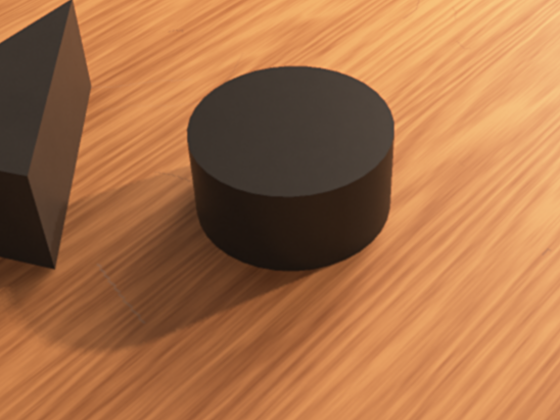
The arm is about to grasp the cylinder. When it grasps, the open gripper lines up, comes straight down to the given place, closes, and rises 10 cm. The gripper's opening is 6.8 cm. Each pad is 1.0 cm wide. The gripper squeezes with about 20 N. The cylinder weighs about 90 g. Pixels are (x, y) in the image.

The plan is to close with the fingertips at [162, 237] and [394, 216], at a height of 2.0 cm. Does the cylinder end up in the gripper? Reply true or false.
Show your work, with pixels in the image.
Way in: clear.
The fingers overlap it by 1.1 cm from their tips.
They only catch its edge, so the first finger pushes it aside.
Answer: false
